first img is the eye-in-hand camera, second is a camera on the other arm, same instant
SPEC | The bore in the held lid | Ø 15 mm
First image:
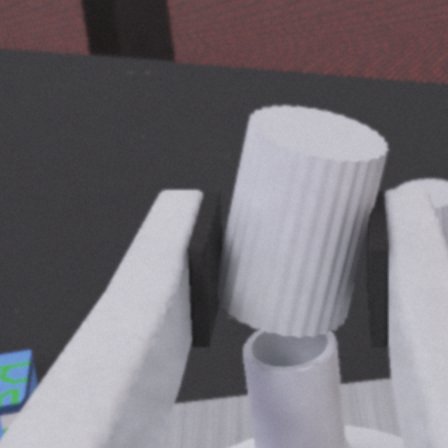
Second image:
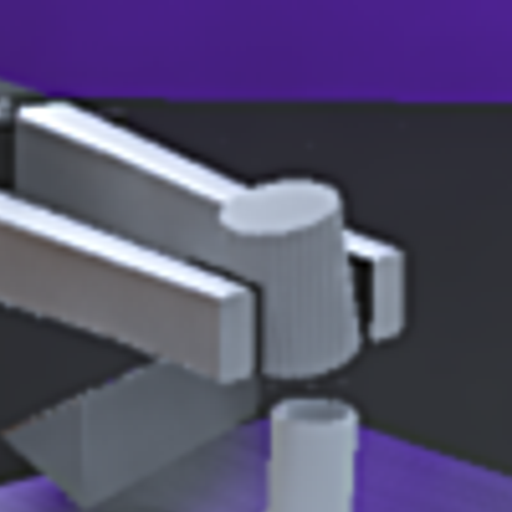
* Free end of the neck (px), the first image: (289, 344)
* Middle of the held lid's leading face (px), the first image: (280, 300)
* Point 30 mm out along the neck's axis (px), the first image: (269, 162)
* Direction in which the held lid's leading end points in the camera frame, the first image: [-0.22, 0.94, 0.26]
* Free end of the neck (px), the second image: (314, 411)
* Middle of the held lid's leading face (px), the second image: (302, 348)
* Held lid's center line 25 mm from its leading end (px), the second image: (280, 214)
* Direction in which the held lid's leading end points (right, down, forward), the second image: [0.12, 0.88, 0.46]
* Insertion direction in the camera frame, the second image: [-0.06, 0.97, 0.24]
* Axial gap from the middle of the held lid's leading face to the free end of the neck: 10.0 mm
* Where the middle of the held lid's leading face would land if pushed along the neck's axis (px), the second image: (299, 404)
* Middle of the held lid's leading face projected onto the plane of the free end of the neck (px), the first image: (287, 359)
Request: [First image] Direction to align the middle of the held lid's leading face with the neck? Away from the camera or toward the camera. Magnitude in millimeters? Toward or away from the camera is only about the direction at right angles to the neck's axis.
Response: Away, 3.9 mm
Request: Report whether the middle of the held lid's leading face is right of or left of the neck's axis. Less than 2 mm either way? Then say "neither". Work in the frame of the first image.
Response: neither
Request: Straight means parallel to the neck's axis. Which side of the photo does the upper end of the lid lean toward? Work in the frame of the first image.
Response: The right.
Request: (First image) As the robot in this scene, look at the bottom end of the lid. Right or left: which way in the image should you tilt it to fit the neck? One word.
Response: right
